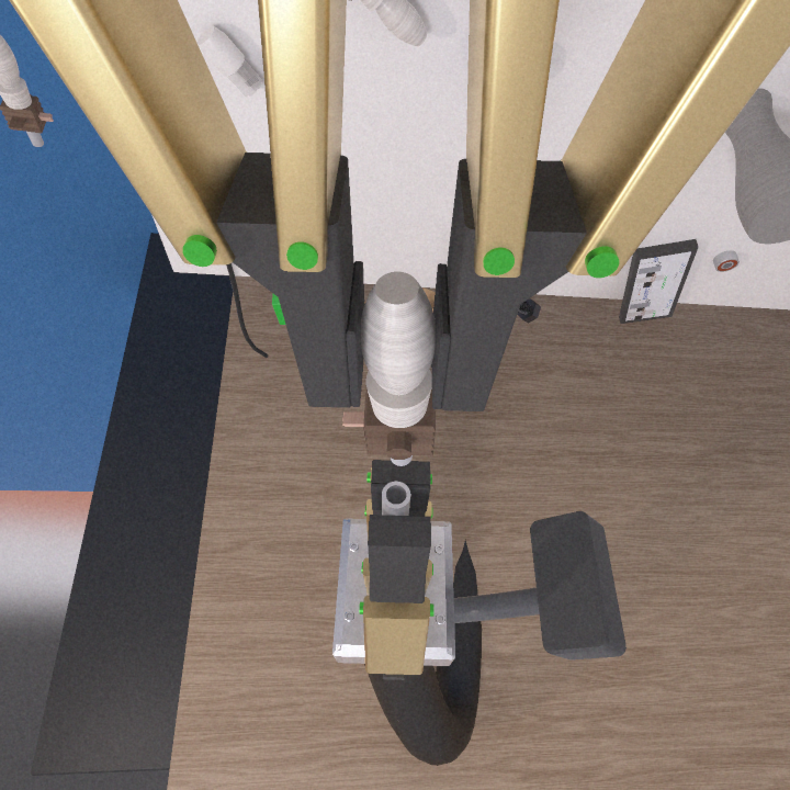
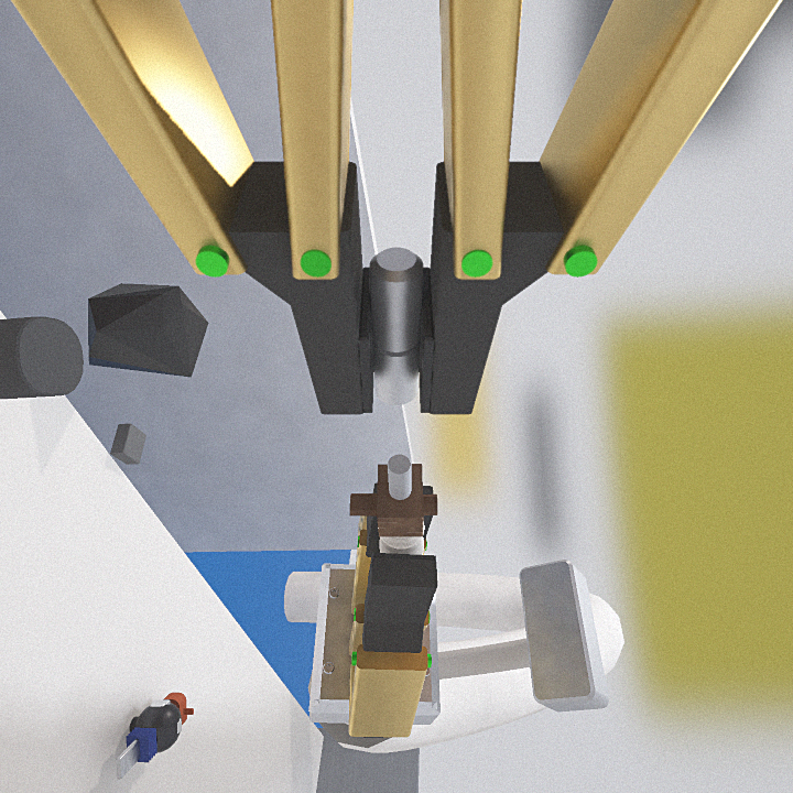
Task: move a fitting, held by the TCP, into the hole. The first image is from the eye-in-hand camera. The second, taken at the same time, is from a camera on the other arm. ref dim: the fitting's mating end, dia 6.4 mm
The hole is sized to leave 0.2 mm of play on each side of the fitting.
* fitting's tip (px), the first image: [401, 456]
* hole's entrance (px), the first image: [396, 494]
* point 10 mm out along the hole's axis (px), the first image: [396, 482]
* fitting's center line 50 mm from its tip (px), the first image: [398, 351]
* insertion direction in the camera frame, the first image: [-0.01, 0.55, 0.84]
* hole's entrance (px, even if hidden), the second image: [396, 388]
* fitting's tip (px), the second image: [399, 464]
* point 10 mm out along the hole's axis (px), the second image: [396, 416]
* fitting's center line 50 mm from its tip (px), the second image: [401, 540]
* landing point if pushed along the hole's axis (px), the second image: [399, 392]
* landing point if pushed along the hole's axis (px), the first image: [399, 496]

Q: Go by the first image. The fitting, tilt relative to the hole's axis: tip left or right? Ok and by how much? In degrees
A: right, 2°

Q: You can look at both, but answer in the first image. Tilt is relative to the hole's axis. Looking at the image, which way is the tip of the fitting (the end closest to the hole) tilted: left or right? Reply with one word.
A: right

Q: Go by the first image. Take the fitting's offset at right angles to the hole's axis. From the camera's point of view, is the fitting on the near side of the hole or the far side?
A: The near side.

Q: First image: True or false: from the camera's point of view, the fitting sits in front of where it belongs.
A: True

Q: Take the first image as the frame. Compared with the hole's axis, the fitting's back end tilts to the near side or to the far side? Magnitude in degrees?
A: near side, 1°
